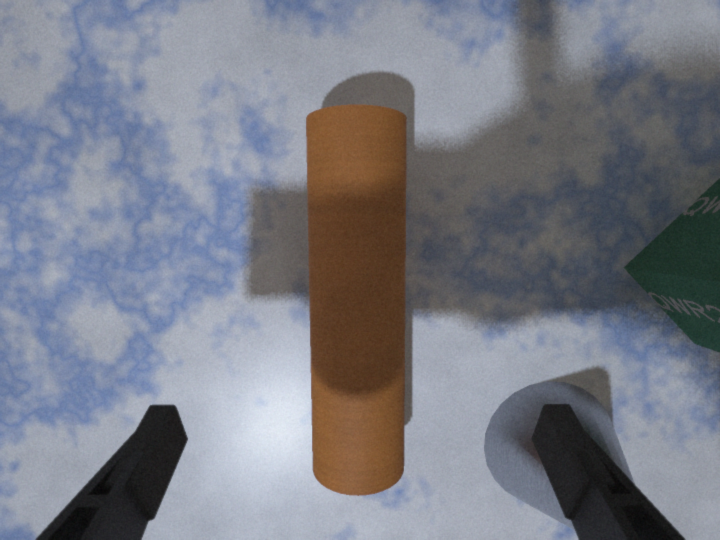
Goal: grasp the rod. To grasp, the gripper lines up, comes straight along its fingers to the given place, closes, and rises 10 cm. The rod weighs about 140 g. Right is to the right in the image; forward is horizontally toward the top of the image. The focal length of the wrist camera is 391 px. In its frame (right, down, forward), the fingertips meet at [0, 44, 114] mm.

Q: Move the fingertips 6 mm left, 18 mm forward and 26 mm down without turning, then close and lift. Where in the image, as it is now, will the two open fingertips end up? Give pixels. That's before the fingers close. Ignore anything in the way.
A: [197, 337] and [488, 337]

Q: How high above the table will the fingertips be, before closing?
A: 36 mm

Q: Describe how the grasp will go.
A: It slips out of the fingers as they lift.

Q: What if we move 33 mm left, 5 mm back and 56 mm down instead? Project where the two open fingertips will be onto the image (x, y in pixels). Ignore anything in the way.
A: [164, 370] and [401, 369]

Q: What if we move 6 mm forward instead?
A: [182, 402] and [537, 402]

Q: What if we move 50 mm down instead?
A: [237, 363] and [482, 362]

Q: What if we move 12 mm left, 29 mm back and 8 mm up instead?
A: [133, 534] and [501, 533]

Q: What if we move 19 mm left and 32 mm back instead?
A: [126, 525] and [468, 524]

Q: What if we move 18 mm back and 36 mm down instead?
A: [226, 420] and [492, 419]
